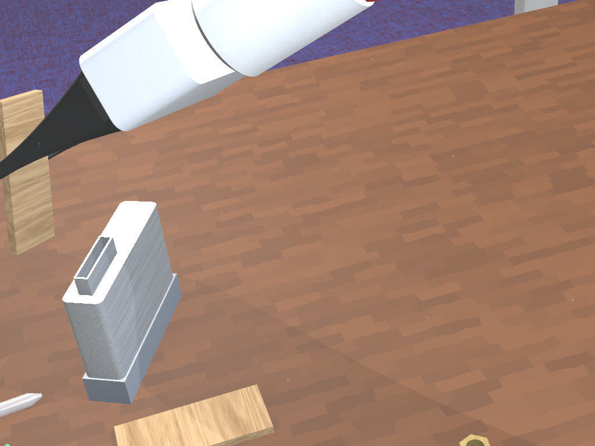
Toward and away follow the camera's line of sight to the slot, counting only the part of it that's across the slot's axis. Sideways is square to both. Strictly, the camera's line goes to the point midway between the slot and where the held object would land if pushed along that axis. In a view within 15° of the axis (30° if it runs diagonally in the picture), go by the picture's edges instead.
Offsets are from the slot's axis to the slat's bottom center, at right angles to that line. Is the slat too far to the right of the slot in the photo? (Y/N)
N

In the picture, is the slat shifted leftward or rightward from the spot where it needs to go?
It's shifted leftward.

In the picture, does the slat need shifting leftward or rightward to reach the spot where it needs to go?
It needs shifting rightward.

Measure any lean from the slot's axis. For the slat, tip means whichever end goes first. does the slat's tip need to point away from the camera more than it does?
yes

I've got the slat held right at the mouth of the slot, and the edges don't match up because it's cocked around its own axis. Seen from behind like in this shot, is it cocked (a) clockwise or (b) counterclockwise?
a

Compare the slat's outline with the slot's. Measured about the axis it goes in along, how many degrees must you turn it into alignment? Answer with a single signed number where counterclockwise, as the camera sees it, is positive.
+8 degrees

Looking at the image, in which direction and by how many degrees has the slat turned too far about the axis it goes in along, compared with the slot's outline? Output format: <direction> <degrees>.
clockwise 8

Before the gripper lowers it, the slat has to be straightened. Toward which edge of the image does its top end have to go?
Left

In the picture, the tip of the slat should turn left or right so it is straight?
right

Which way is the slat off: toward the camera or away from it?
Away from the camera, 18.6 mm.
